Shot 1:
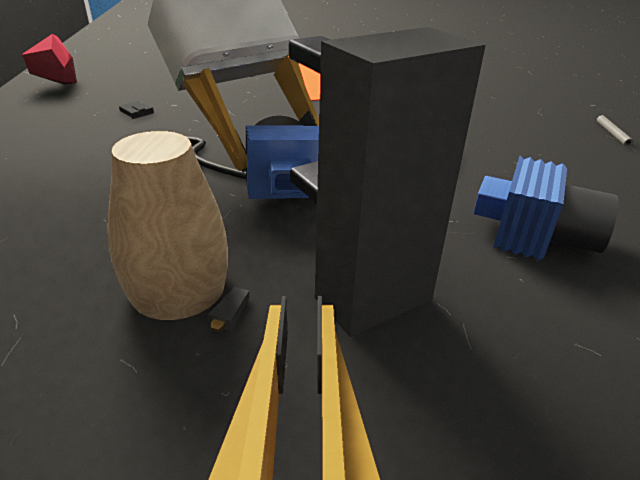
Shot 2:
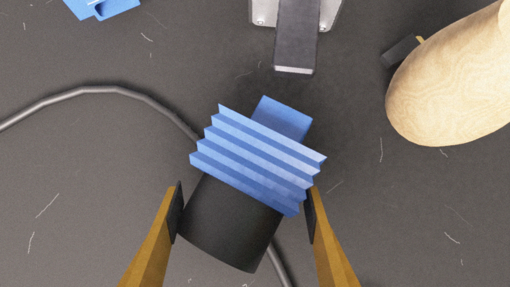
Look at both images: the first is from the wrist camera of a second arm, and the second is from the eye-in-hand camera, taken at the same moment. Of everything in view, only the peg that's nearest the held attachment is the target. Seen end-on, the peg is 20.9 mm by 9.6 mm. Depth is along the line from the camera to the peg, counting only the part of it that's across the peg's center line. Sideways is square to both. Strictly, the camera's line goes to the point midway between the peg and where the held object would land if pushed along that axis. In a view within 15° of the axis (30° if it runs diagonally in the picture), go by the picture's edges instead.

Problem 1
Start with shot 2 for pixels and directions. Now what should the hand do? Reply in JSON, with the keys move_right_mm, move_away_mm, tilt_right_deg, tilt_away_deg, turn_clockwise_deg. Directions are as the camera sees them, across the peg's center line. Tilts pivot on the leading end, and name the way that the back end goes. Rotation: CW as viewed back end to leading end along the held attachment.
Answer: {"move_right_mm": 1.0, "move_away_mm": -13.6, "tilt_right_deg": 22, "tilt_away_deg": -1, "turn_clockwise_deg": 4}
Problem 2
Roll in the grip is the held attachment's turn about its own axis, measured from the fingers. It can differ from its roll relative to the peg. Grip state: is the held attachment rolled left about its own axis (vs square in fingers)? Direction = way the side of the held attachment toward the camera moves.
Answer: Yes
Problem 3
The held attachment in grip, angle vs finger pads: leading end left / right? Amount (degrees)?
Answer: 28 degrees right
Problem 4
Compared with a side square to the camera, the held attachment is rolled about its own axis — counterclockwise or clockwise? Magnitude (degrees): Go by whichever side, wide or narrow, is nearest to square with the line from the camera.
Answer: 7 degrees counterclockwise
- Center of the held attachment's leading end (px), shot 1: [293, 181]
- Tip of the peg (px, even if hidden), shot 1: [304, 170]
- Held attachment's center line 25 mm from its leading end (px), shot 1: [287, 165]
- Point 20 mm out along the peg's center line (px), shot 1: [287, 157]
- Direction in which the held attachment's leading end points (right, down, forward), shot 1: [0.19, 0.54, -0.82]
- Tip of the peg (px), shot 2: [292, 75]
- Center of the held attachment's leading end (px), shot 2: [287, 111]
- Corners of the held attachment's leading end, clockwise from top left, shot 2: [263, 94], [313, 118], [309, 127], [264, 105]
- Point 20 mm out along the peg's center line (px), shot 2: [289, 115]
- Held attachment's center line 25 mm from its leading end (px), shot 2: [264, 154]
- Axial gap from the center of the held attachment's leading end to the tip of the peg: 13.3 mm
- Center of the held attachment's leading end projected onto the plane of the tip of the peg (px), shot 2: [289, 86]
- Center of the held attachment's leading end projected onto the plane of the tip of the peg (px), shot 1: [304, 191]
